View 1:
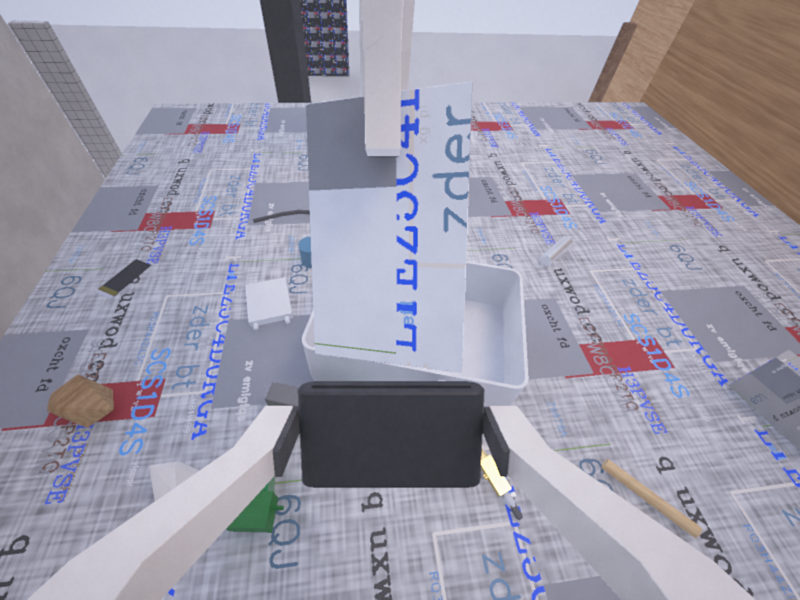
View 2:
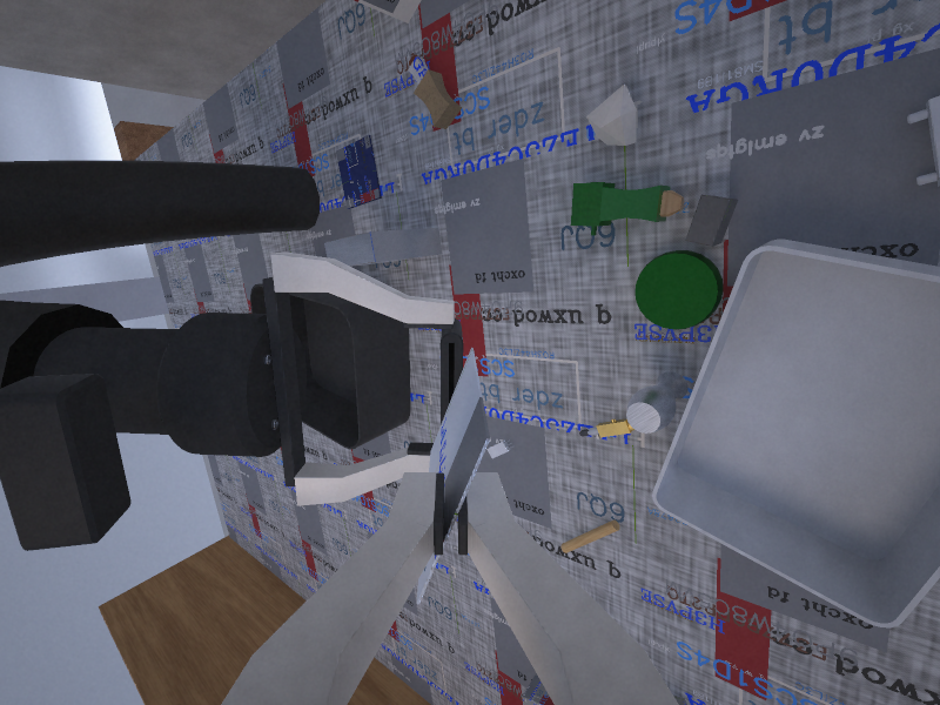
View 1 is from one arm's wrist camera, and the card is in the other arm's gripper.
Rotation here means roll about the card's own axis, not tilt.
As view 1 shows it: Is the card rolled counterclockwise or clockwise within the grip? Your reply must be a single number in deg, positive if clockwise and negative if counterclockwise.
20
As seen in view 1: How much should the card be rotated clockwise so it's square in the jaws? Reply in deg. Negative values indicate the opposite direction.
-20
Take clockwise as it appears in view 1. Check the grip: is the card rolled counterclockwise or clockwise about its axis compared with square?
clockwise
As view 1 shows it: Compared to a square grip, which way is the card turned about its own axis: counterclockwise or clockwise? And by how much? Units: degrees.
clockwise, 20°
